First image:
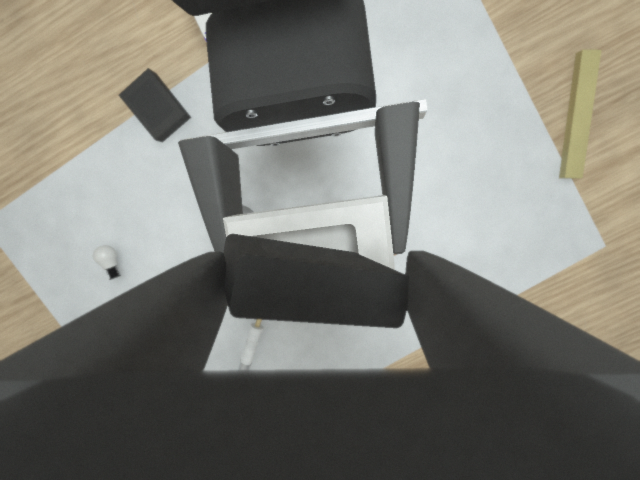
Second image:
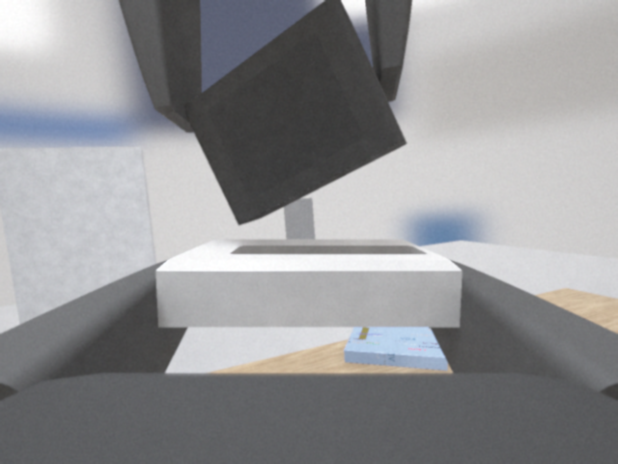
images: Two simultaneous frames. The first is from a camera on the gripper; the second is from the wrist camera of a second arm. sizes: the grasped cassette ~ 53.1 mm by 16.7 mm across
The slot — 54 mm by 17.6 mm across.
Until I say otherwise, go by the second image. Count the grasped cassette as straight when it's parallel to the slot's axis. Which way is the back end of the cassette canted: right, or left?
It's canted left.
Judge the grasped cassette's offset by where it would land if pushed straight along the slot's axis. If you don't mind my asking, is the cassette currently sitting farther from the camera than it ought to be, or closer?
farther
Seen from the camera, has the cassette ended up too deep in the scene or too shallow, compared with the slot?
Too deep
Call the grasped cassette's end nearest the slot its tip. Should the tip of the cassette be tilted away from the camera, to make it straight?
Yes
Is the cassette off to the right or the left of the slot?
It's off to the left.
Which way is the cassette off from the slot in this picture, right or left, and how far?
Left, 2 mm
